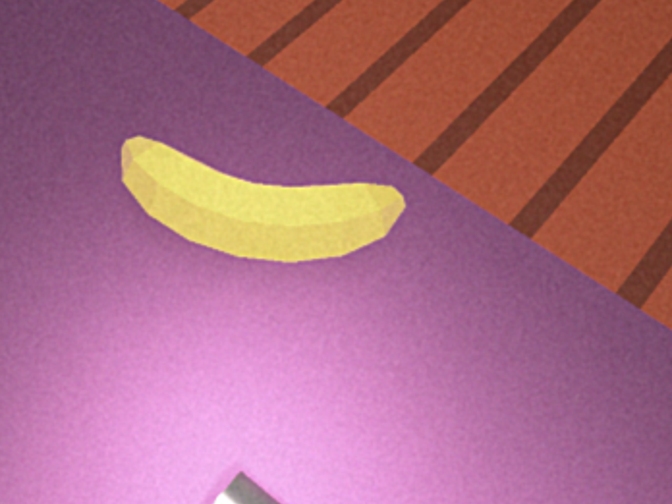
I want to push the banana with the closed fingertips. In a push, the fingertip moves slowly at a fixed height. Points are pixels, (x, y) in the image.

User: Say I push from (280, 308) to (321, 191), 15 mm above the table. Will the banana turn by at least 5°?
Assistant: Yes
